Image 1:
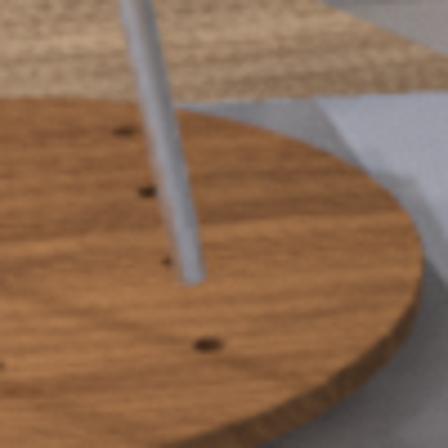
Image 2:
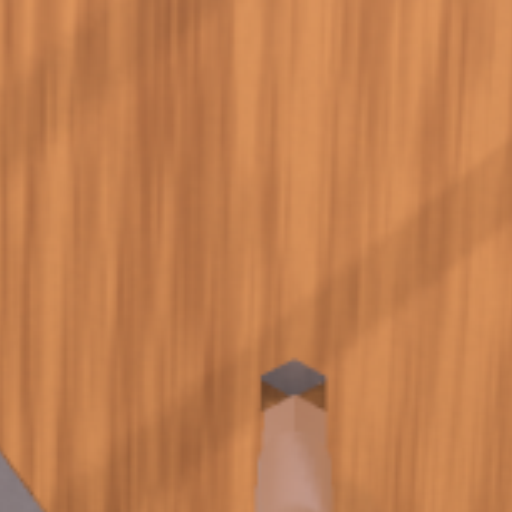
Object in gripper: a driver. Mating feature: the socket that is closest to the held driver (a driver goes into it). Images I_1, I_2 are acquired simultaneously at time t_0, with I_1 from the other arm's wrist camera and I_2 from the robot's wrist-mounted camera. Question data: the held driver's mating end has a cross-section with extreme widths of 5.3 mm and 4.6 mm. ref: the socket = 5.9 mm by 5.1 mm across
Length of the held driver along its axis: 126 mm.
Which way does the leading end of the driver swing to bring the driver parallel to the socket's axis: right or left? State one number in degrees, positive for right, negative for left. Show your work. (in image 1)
Leading end at [192, 280]
30 mm back along its center line: [156, 107]
If it were straight, that would be at [187, 103]
The difference has a component of 30.9 px left
At about 6.52 px/mm, that's 30.9 / 6.52 = 4.7 mm
Its back end leans asin(4.7 / 30) = 9° that way, so its leading end points right
Answer: -9
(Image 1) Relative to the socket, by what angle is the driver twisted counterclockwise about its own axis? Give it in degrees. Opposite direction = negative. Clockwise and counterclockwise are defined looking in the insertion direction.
1
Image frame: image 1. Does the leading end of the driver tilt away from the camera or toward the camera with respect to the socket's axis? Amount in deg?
away, 2 degrees
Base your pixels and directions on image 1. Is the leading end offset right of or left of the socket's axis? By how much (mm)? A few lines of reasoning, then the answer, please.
Leading end at [192, 280], socket at [210, 345]
Gap along the axis ≈ 12.1 mm
Pushed straight in, it lands at [193, 346]
Its miss has a component of 17.0 px left
Scale that way ≈ 6.08 px/mm
Offset = 17.0 / 6.08 = 2.8 mm
Answer: left, 2.8 mm
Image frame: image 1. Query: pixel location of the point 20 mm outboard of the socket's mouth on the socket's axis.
[208, 233]
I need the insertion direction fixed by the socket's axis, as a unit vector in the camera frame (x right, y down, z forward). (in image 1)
[-0.03, 0.89, 0.45]
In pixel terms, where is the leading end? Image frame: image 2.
[294, 427]
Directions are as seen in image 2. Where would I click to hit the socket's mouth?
[293, 393]
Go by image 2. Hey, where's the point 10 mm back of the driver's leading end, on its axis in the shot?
[294, 466]
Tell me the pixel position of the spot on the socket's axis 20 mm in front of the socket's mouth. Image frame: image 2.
[292, 509]
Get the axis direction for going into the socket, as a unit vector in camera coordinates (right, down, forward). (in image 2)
[0.01, -0.40, 0.92]
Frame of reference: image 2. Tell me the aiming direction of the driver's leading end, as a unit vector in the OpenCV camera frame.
[0.01, -0.24, 0.97]
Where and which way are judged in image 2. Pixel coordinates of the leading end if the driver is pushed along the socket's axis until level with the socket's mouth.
[295, 360]
